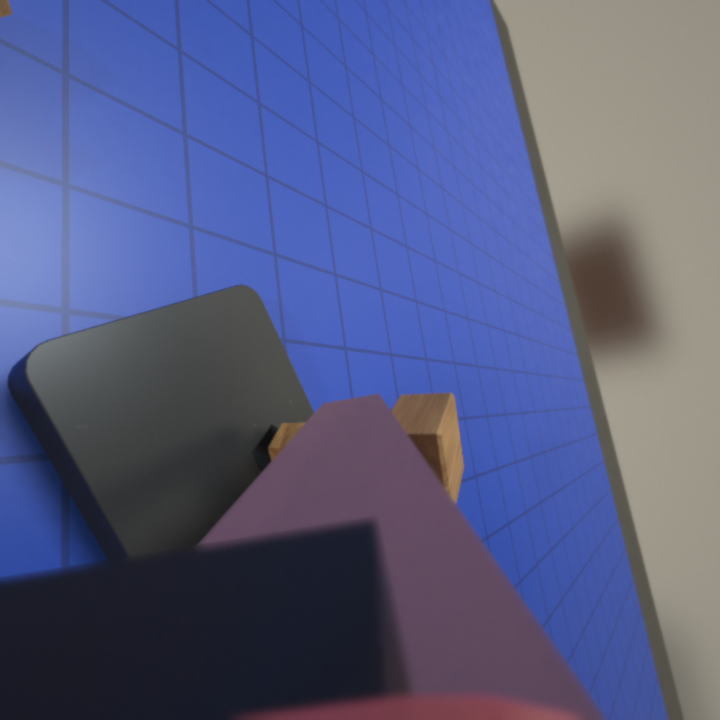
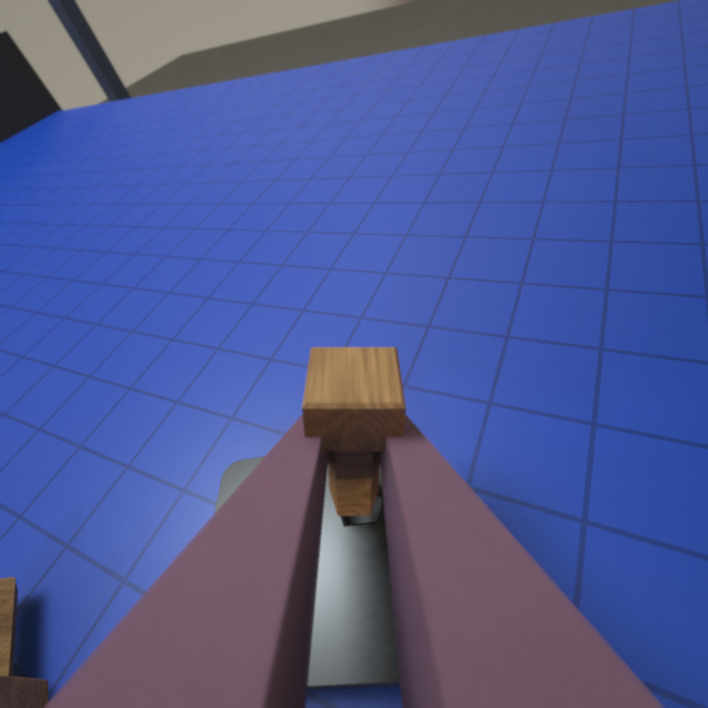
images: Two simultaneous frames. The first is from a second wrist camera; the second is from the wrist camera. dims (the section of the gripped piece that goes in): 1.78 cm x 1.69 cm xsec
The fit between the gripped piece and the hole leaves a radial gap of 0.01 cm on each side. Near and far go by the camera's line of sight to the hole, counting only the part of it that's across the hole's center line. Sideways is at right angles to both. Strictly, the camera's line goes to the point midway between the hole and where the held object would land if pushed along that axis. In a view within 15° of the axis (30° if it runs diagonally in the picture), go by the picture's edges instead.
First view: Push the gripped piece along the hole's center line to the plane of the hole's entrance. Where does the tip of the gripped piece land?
[274, 451]
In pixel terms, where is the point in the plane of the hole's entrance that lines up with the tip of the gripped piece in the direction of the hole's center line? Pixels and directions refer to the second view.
[356, 502]
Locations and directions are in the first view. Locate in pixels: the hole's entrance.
[277, 455]
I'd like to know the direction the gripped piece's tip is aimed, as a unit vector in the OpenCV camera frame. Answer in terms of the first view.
[-0.92, 0.07, 0.38]
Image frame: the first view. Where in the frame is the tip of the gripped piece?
[281, 450]
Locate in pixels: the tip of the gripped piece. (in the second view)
[354, 498]
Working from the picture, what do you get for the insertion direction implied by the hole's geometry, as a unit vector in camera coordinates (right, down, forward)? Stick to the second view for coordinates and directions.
[0.24, 0.65, 0.72]
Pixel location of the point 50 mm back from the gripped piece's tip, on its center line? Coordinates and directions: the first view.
[426, 452]
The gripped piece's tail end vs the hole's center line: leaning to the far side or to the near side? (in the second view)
Far side
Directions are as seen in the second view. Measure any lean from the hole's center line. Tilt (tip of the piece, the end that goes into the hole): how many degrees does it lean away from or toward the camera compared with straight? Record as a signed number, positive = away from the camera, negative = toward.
-4°
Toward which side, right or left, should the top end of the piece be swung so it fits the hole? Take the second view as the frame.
left
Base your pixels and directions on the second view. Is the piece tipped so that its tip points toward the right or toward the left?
Its tip points toward the left.
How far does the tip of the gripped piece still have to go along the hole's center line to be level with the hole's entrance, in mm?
3 mm
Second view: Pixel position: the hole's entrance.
[360, 500]
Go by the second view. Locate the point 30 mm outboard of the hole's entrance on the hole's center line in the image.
[338, 463]
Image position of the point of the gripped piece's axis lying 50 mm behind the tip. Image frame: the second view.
[354, 394]
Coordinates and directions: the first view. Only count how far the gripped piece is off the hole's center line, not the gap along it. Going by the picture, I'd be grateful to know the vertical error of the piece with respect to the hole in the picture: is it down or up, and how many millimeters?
Up, 1 mm
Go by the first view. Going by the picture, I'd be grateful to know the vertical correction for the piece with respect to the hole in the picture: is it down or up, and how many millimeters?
Down, 1 mm
